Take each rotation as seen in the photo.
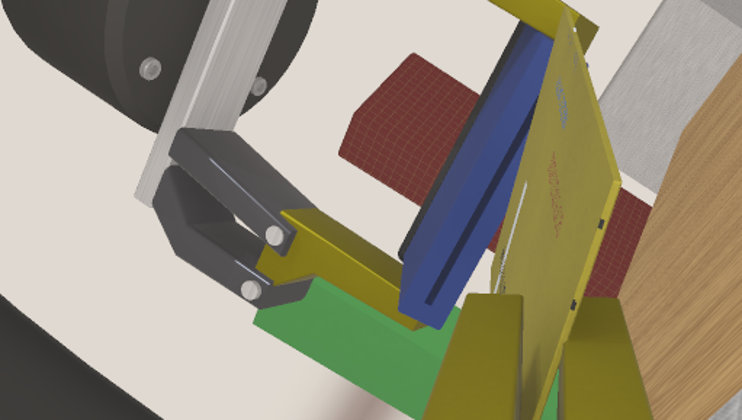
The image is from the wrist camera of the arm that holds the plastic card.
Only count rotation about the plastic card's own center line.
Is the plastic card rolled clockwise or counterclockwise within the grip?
Clockwise
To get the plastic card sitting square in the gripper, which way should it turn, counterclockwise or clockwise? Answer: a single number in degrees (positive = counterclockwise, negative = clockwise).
+14.1
